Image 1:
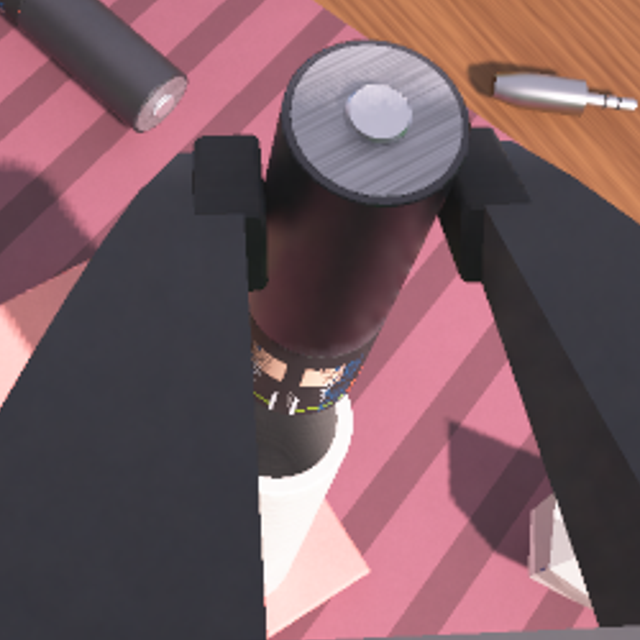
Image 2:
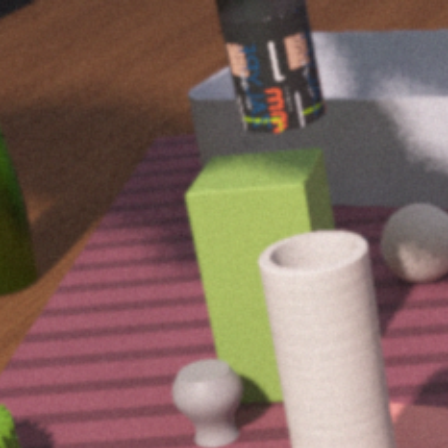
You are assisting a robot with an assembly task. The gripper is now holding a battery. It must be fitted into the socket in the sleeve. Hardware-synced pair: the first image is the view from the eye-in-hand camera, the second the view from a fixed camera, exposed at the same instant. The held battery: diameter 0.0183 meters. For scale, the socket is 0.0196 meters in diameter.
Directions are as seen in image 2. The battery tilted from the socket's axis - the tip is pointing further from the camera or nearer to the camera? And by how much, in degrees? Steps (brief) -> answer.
If it were straight, the battery would be seen about 74° from end-on
It's seen about 73° from end-on
Its upper end leans 74 - 73 = 1° nearer to the camera, so its tip points further from the camera
Answer: Further, 1 degree
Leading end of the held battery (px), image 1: (294, 350)
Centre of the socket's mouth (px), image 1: (275, 415)
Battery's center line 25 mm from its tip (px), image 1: (319, 280)
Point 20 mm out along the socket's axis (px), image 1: (290, 369)
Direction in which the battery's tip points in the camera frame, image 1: [-0.10, 0.51, 0.86]
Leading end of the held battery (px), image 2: (284, 118)
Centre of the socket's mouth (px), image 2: (312, 251)
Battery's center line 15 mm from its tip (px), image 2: (270, 49)
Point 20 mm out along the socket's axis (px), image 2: (299, 165)
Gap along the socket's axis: 30.5 mm
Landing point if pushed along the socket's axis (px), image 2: (306, 252)
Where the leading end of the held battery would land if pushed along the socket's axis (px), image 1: (271, 424)

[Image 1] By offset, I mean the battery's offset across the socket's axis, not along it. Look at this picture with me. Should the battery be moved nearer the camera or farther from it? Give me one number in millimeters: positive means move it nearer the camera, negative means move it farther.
-1.5 mm

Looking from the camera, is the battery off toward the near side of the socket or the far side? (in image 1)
Near side

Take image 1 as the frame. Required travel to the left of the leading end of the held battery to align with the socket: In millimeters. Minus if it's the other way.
-0.2
